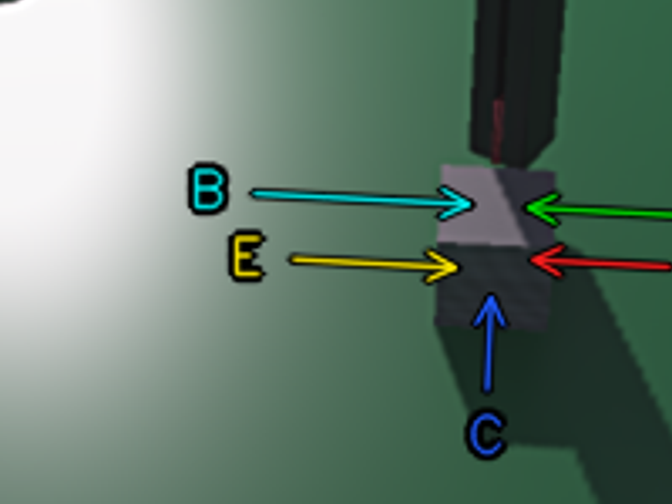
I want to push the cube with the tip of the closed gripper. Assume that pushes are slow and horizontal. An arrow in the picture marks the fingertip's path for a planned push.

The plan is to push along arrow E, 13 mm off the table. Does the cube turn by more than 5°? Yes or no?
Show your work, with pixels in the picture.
The push goes from (293, 259) to (455, 267).
In the picture, it goes mostly right.
The center of mass is at (494, 248). Projected to the push's height, it's at (495, 236).
The push's line passes below the center of mass.
Pushing right, below the center of mass, turns it counterclockwise.
Answer: Yes
